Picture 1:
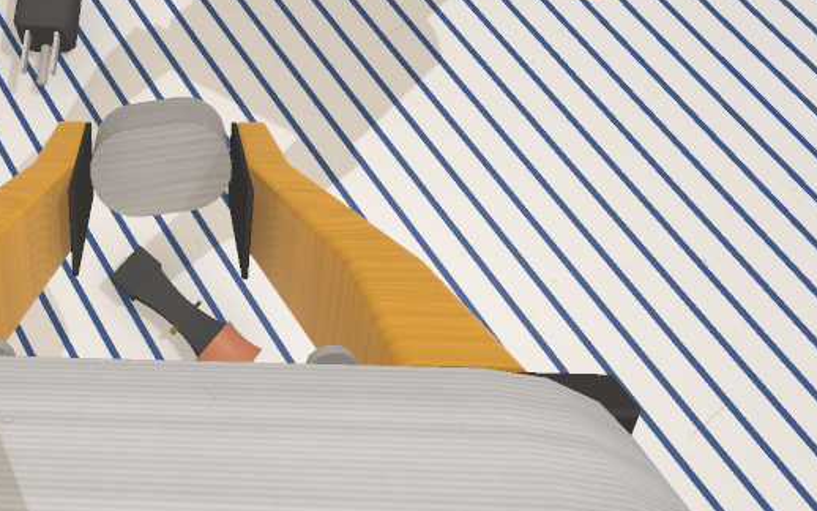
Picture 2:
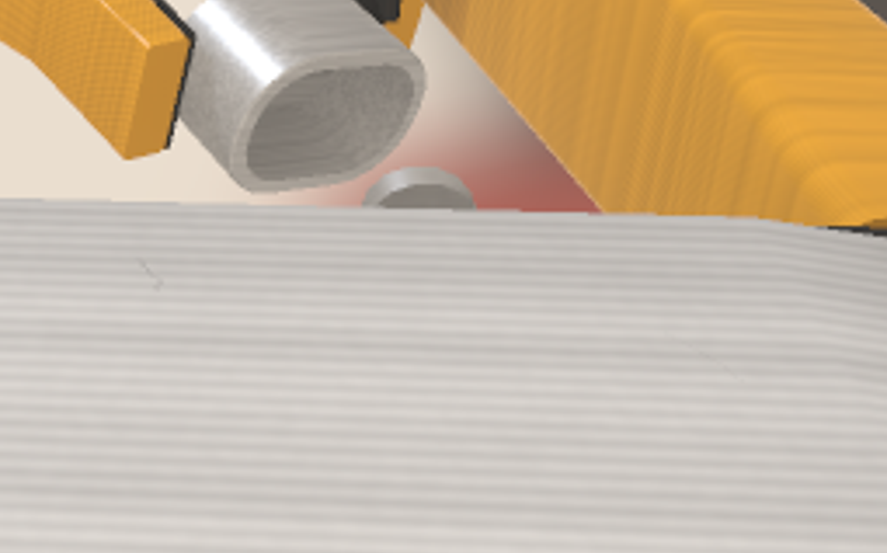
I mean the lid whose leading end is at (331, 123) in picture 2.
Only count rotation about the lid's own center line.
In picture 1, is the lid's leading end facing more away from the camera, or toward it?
Away

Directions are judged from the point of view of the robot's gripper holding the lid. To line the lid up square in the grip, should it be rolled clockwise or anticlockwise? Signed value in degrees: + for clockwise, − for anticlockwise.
9.5

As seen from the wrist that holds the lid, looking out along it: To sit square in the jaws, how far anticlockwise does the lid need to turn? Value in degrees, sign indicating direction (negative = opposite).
-9.5
